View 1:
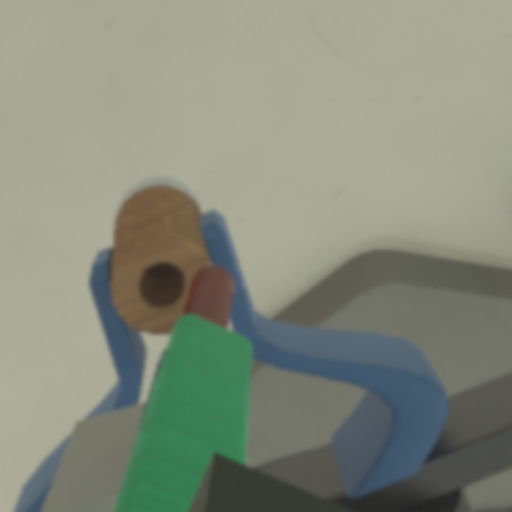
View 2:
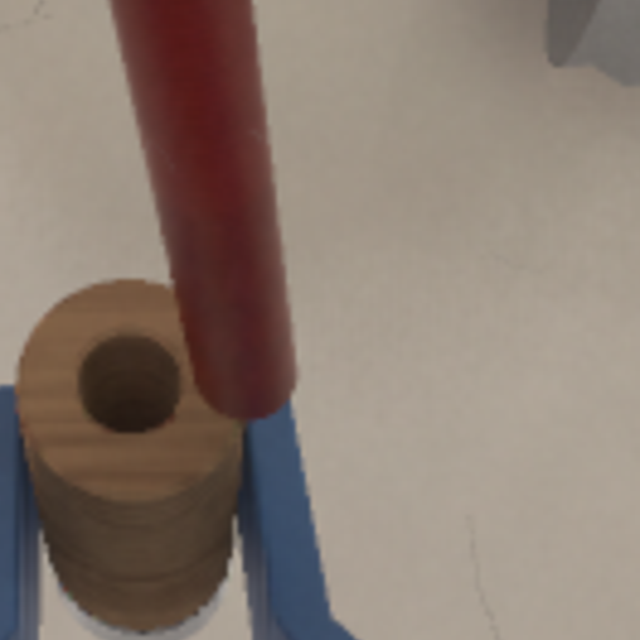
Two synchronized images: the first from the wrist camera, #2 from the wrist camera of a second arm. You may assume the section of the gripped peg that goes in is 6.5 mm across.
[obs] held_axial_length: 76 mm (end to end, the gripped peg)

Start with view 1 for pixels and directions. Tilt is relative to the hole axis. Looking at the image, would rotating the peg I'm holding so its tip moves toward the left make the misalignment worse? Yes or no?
No
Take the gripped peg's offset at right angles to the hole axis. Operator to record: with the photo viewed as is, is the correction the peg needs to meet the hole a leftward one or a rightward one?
Leftward
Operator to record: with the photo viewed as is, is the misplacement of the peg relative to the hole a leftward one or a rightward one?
Rightward
